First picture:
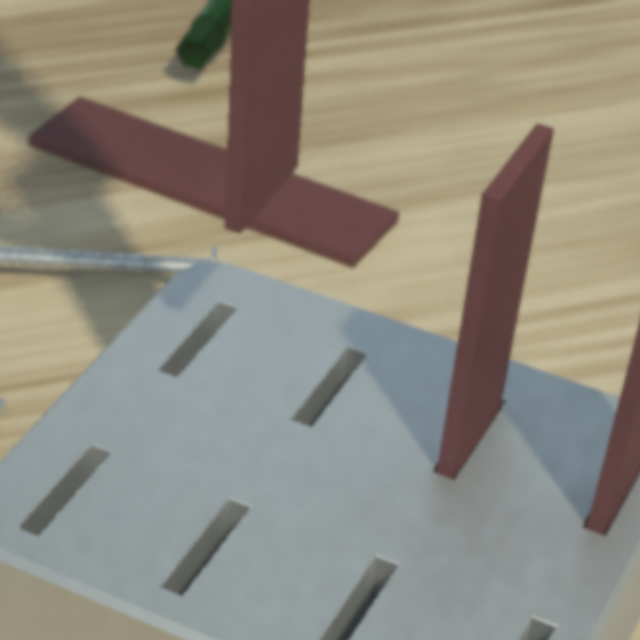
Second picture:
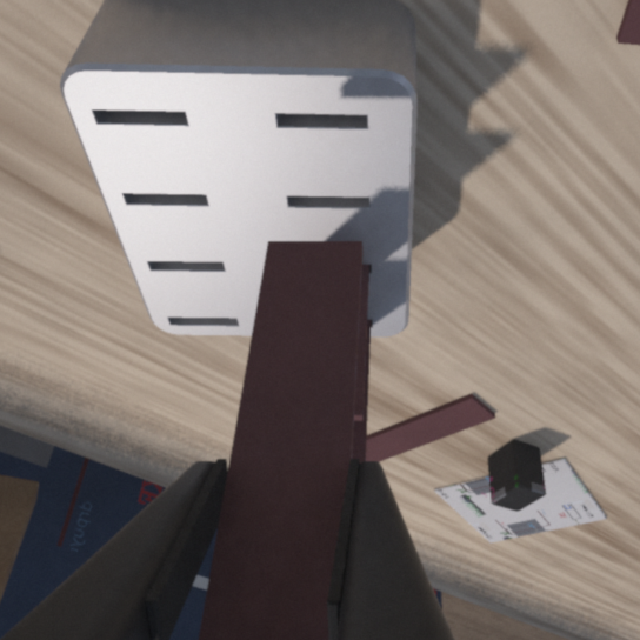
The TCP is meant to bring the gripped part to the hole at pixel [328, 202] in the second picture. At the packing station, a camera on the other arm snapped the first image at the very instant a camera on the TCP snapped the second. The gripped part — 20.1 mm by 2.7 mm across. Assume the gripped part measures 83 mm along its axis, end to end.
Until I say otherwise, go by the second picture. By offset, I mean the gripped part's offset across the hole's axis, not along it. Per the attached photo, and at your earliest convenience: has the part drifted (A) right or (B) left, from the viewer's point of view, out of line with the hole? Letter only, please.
B
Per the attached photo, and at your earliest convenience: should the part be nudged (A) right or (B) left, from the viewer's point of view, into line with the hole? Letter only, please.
A
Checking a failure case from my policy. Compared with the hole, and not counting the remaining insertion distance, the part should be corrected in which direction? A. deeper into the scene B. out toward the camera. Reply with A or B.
A
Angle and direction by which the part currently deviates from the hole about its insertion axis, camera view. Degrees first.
2° counterclockwise
